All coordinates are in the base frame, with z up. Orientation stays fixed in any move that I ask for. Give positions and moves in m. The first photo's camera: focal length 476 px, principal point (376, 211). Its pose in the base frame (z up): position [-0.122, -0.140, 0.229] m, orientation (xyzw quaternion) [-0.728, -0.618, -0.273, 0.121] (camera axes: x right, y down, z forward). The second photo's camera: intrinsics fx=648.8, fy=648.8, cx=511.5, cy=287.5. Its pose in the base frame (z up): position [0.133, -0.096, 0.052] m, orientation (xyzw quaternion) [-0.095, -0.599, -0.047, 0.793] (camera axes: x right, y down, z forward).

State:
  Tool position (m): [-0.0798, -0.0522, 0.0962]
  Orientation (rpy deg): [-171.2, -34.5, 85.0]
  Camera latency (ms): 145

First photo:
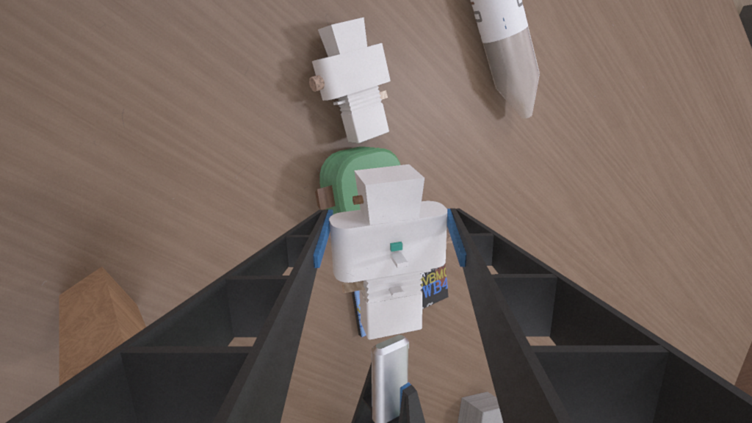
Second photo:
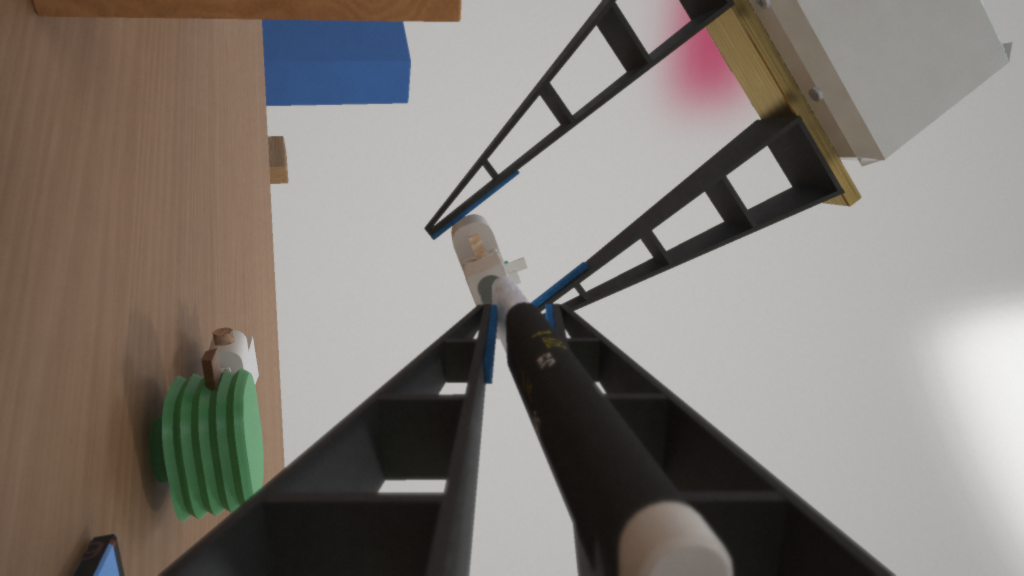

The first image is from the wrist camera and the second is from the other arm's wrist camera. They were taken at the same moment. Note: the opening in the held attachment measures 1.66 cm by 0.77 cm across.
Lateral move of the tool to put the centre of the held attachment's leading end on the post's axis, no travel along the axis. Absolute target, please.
[-0.0796, -0.0534, 0.0975]
